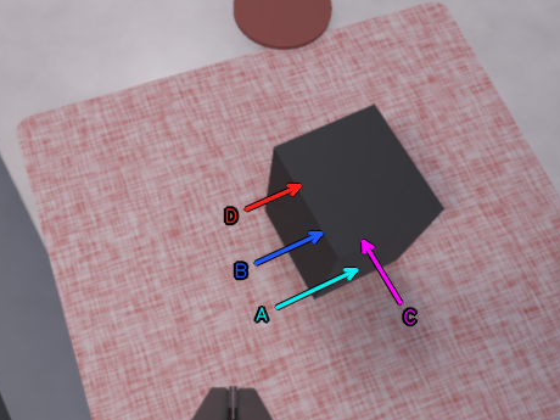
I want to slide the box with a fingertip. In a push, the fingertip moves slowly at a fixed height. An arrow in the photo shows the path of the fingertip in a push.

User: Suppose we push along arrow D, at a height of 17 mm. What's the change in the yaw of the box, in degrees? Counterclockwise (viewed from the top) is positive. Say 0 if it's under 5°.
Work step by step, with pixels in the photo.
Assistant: The push goes from [246, 209] to [299, 186].
In the photo, it goes mostly right.
The center of mass is at [341, 209]. Projected to the push's height, it's at [334, 225].
The push's line passes above the center of mass.
Pushing right, above the center of mass, turns it clockwise.
Answer: -17
